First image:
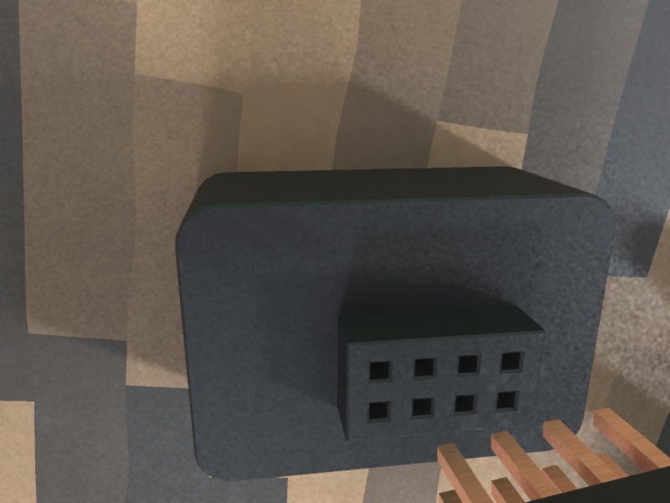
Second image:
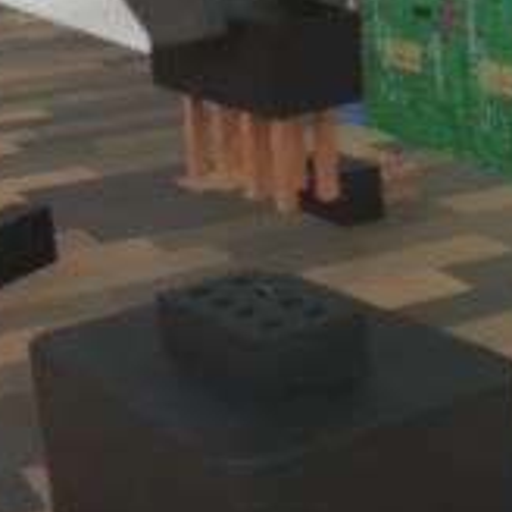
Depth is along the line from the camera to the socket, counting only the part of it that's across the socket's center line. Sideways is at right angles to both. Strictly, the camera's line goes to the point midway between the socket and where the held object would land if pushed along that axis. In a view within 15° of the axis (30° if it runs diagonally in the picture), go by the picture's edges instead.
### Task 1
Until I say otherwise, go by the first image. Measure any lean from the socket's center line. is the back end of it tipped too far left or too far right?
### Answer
right

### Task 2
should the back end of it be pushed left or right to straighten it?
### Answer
left

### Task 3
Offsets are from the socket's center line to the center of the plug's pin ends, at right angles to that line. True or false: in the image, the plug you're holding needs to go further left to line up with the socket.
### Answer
True

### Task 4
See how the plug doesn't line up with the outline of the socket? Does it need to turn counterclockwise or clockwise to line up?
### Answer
clockwise

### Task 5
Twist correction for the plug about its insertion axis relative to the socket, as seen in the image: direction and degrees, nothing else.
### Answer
clockwise 5°

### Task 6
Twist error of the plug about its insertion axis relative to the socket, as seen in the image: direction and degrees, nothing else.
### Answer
counterclockwise 5°
